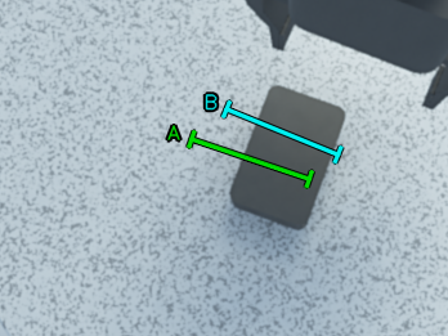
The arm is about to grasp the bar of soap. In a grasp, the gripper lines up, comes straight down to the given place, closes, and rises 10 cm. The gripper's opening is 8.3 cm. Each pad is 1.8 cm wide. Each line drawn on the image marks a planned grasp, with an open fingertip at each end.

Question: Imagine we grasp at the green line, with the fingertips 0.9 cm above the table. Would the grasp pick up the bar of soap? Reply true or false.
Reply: false
